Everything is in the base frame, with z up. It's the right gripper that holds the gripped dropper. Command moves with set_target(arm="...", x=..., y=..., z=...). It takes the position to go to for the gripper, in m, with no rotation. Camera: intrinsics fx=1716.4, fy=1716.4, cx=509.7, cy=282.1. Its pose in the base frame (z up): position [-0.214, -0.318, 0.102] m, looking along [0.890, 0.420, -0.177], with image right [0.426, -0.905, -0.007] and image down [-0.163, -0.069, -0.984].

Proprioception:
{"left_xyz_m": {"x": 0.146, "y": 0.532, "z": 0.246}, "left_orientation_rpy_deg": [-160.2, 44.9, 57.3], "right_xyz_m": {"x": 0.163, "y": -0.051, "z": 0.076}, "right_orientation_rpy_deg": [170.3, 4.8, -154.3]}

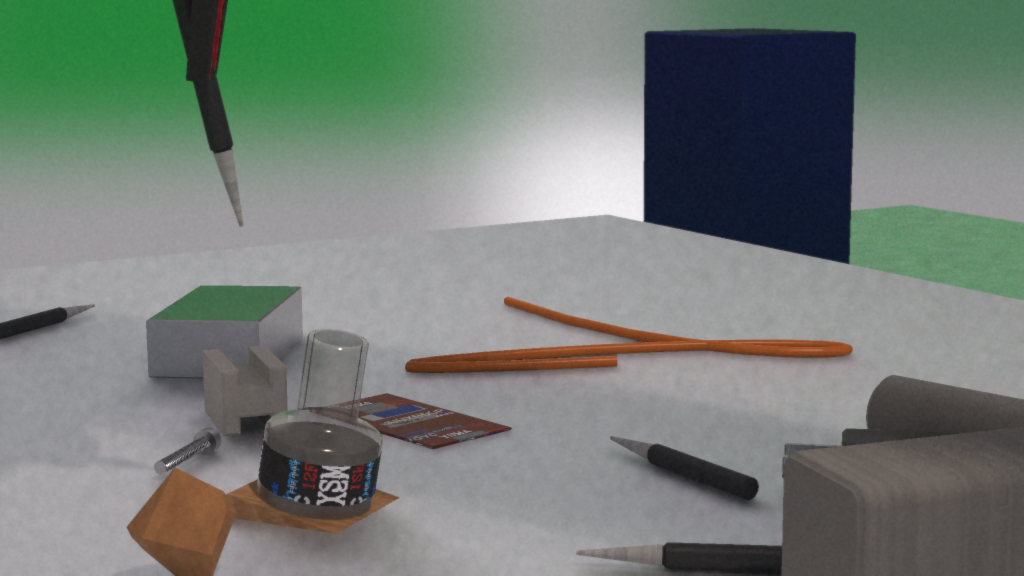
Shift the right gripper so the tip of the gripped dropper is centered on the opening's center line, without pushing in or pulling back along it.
set_target(arm="right", x=0.163, y=-0.084, z=0.070)

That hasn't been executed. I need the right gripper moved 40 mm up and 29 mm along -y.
set_target(arm="right", x=0.163, y=-0.080, z=0.116)
